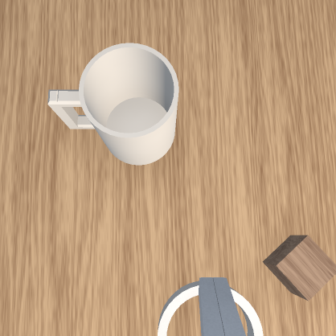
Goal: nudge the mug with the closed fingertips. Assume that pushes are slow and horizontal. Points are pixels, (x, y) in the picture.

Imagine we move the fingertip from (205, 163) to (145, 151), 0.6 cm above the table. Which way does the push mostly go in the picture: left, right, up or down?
left

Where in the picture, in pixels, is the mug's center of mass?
(128, 115)

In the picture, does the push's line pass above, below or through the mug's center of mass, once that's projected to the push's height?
Below it

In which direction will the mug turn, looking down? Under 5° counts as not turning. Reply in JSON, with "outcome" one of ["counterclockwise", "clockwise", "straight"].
{"outcome": "clockwise"}
